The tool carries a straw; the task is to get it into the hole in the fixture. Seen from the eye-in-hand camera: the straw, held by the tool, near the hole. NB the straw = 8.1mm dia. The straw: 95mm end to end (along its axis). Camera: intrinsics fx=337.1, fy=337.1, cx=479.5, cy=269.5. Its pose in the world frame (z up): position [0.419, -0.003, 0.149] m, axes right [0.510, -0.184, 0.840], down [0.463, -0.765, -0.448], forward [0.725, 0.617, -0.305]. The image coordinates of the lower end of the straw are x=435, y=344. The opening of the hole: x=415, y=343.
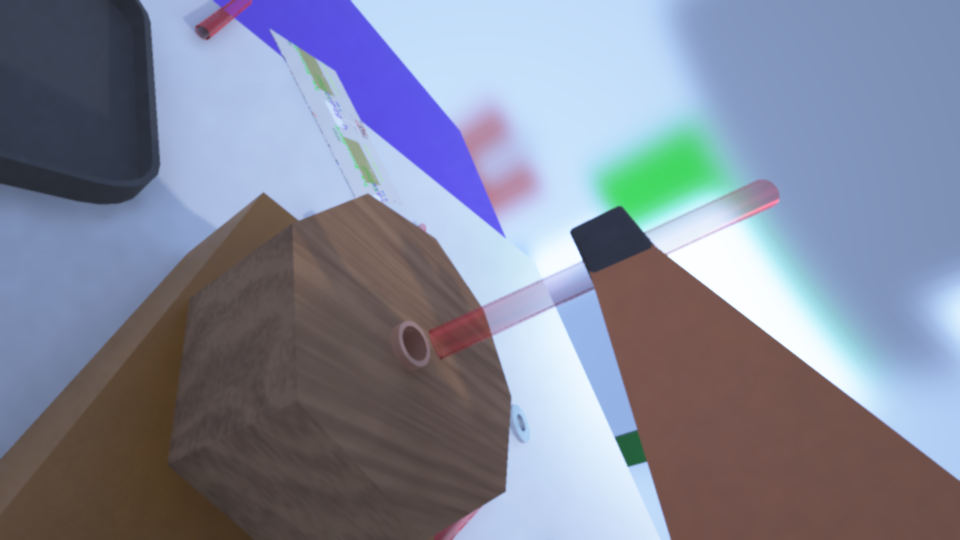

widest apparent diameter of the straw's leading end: 32 px
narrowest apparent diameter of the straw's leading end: 6 px
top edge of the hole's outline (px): x=407, y=326
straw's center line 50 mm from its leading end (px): x=610, y=264
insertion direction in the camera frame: [-0.84, 0.45, 0.30]
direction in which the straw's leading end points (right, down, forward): [-0.91, 0.42, -0.02]
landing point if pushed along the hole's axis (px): x=410, y=356
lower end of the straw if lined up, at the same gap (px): x=439, y=331
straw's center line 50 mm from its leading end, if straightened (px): x=623, y=255

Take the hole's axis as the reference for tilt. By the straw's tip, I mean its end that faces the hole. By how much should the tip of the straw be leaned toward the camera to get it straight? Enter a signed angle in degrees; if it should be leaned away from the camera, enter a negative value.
-19°

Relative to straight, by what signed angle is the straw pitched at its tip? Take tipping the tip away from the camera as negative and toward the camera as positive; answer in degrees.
+19°

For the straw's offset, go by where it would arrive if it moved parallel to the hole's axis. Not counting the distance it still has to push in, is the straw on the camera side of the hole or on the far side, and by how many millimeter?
On the camera side, 4.6 mm.

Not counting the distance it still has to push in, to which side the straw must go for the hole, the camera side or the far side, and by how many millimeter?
To the far side, 4.6 mm.

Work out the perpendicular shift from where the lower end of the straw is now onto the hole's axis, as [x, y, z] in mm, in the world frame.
[2.3, 4.8, 0.0]

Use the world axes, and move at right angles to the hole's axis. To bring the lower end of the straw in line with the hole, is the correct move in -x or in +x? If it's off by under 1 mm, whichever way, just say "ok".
+x

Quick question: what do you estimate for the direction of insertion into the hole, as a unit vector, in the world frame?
[0.00, 0.00, -1.00]
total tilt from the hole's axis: 19°
